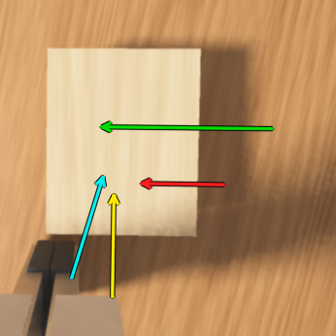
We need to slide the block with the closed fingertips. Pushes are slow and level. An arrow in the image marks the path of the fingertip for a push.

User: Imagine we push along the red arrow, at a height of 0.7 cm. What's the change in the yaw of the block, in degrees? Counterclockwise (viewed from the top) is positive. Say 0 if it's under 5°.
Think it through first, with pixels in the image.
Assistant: The push goes from (223, 184) to (142, 183).
In the image, it goes mostly left.
The center of mass is at (117, 140).
The push's line passes below the center of mass.
Pushing left, below the center of mass, turns it clockwise.
Answer: -13
